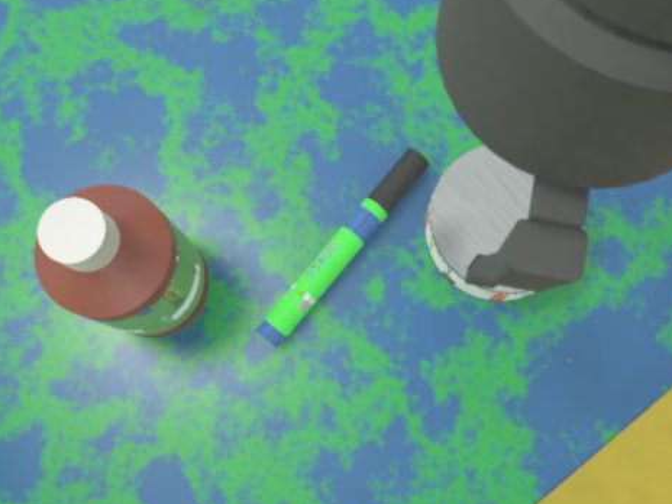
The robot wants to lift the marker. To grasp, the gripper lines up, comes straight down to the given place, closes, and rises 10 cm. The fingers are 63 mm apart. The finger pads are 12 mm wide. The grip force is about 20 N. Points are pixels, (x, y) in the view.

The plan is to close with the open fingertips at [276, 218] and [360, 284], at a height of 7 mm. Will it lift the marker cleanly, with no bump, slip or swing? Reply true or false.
true
